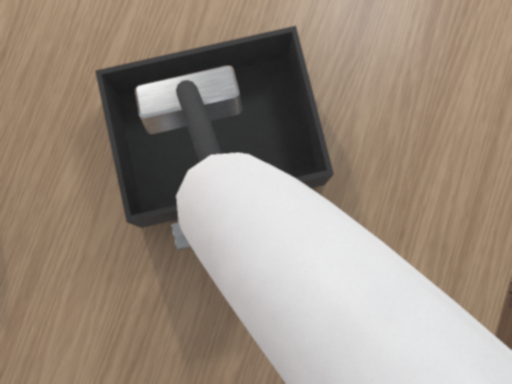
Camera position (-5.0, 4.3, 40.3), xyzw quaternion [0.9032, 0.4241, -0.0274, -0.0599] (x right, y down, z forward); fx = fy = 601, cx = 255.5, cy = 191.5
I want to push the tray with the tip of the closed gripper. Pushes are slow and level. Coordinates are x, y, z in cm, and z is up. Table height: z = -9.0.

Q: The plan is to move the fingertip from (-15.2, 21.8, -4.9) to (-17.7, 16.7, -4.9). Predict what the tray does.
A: It slides, and turns counterclockwise by about 10° (seen from above).
